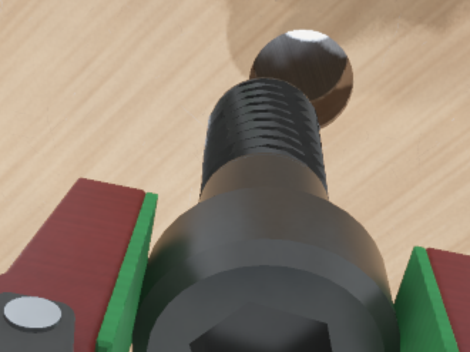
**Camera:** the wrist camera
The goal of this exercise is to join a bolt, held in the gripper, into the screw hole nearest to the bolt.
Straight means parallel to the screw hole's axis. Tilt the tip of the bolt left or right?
Right
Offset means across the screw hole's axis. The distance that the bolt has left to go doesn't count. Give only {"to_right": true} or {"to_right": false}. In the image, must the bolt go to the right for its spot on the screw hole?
{"to_right": true}
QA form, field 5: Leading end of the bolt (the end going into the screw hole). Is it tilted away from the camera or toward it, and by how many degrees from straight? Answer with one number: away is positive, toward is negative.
-5°
